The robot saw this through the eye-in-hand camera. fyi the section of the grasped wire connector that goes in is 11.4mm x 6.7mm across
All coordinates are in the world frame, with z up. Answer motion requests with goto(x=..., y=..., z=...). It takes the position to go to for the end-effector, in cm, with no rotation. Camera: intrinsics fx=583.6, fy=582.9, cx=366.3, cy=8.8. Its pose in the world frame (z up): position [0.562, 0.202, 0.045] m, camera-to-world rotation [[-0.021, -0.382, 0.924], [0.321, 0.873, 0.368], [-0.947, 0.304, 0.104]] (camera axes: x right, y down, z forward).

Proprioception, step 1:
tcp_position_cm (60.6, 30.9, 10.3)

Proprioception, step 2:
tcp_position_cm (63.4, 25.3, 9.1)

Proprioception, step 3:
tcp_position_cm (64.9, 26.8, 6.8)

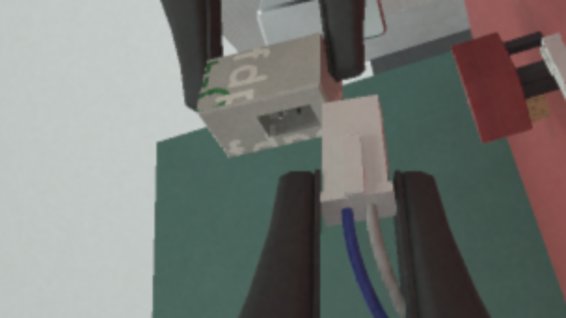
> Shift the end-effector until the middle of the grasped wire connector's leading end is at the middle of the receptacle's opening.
goto(x=65.3, y=26.8, z=8.2)
